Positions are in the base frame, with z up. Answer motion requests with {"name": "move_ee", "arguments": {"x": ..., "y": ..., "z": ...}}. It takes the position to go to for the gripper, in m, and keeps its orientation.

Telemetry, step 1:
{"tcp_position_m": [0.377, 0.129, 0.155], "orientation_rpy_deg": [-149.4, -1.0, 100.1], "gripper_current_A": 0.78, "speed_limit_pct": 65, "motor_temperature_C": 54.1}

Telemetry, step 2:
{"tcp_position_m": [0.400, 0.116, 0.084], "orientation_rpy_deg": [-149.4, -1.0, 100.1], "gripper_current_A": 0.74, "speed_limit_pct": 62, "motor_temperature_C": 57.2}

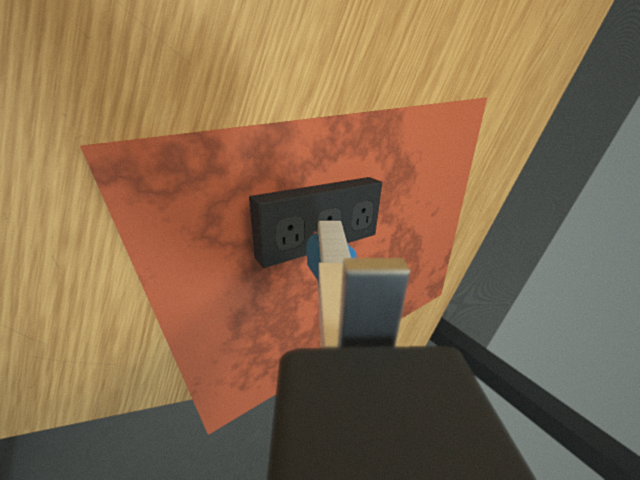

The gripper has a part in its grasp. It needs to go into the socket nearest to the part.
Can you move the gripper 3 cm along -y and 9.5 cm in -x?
{"name": "move_ee", "arguments": {"x": 0.305, "y": 0.086, "z": 0.084}}
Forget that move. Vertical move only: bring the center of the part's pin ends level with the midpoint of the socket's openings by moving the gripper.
{"name": "move_ee", "arguments": {"x": 0.400, "y": 0.116, "z": 0.045}}
